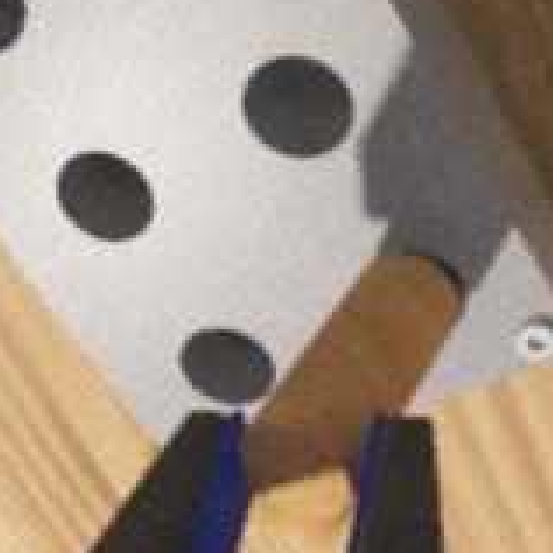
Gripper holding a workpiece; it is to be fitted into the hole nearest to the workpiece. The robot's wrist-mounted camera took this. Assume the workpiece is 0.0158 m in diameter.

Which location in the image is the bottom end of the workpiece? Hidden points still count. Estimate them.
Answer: (409, 298)
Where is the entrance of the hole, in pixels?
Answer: (414, 296)
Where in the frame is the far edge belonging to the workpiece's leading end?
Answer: (403, 338)
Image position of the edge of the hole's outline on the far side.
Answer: (406, 337)
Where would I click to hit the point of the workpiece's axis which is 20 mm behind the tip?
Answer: (353, 382)
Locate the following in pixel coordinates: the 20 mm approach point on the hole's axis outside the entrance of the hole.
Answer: (398, 379)
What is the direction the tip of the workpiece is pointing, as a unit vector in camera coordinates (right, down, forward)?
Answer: [0.28, -0.52, 0.81]
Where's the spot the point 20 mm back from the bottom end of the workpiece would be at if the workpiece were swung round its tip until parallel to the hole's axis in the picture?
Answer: (392, 385)
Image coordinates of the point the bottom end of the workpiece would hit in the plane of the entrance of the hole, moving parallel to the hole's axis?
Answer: (413, 278)
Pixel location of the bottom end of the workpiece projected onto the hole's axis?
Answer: (411, 316)
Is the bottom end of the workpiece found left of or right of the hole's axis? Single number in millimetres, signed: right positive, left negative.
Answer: -0.6
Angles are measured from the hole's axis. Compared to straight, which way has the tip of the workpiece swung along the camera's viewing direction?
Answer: Toward the camera
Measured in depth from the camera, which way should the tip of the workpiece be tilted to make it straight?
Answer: Away from the camera
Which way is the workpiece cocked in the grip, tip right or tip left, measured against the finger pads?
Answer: Right
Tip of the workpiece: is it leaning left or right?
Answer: Right.
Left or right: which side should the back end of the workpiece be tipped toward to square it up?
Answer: Right
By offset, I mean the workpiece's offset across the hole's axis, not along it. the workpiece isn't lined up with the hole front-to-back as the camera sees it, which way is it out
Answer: forward, toward the camera
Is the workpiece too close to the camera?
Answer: Yes.
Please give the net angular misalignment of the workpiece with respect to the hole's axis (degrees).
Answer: 16
